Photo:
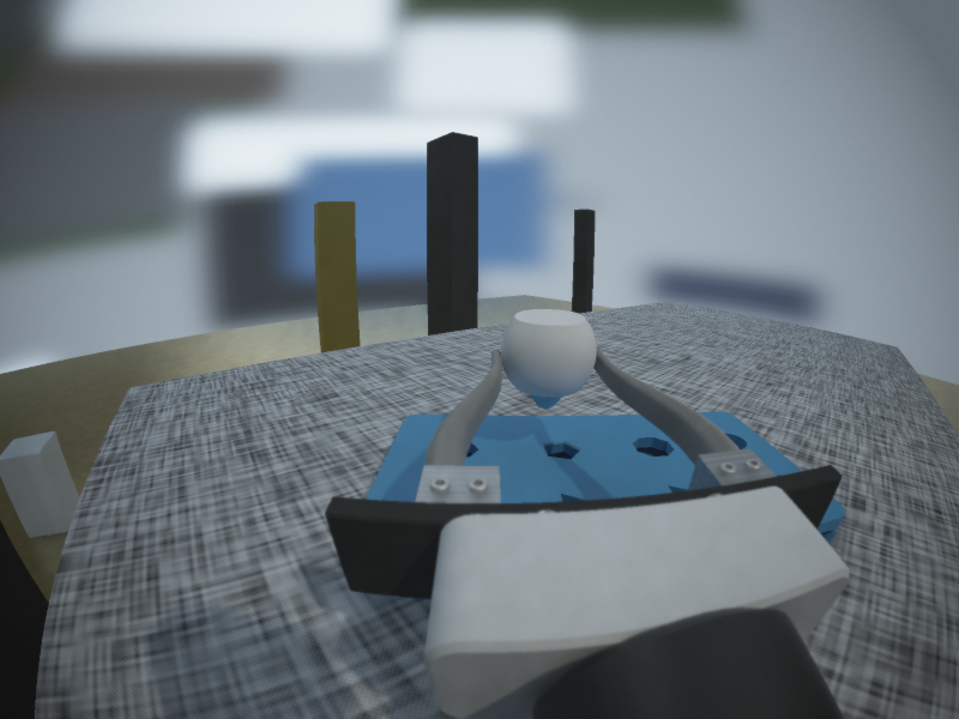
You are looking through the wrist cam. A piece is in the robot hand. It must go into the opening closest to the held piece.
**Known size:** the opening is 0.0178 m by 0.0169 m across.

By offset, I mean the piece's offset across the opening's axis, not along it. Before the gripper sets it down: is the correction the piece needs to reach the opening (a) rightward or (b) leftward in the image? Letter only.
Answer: a
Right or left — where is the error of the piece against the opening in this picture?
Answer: Left
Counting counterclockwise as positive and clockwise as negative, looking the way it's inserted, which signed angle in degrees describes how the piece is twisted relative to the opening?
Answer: -12°
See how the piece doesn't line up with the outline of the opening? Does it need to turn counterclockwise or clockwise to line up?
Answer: counterclockwise
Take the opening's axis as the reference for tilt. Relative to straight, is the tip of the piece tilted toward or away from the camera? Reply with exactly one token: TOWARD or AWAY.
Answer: AWAY
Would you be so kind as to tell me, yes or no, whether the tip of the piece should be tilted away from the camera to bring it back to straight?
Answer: No
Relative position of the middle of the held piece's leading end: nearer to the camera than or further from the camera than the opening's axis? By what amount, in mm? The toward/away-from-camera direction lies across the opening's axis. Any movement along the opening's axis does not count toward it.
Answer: 2 mm nearer
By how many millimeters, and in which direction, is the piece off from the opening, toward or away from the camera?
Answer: 2 mm toward the camera
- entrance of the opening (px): (561, 449)
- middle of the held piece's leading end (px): (545, 405)
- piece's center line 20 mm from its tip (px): (547, 366)
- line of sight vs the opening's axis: 62°
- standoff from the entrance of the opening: 24 mm
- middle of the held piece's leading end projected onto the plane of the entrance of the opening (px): (542, 450)
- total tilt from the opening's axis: 4°
